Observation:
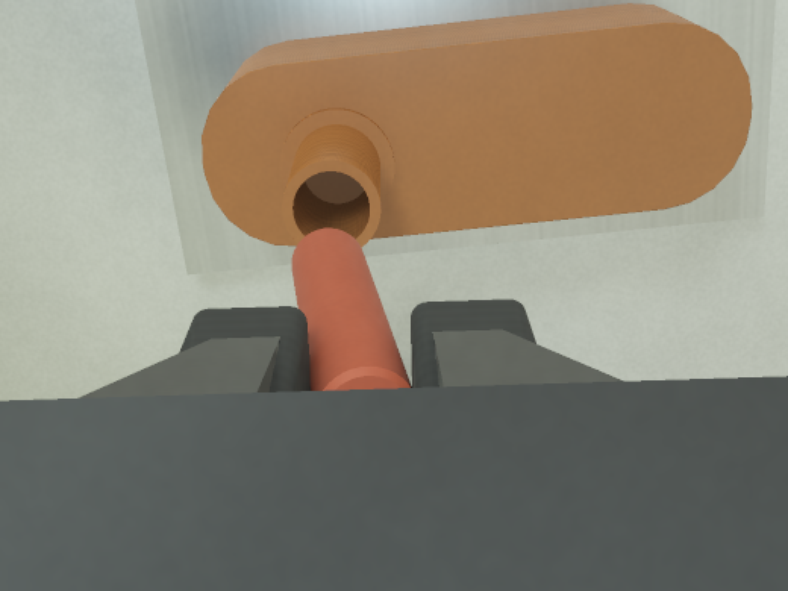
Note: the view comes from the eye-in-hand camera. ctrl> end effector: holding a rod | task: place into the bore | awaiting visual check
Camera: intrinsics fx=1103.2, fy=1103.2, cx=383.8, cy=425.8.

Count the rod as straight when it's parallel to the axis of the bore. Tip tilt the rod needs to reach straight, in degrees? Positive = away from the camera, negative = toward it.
-2°

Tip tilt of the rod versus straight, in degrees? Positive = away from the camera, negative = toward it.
+2°

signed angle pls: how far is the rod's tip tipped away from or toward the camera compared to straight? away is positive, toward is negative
+2°

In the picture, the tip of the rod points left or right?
left

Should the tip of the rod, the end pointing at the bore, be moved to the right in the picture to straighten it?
Yes

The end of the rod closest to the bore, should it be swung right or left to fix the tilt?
It should be swung right.

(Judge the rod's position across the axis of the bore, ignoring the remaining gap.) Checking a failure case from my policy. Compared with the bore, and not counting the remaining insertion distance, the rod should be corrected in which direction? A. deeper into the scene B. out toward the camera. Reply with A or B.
B

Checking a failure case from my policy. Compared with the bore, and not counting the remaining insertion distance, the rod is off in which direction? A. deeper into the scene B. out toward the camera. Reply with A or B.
A

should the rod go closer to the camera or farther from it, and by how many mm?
closer to the camera, 3.1 mm
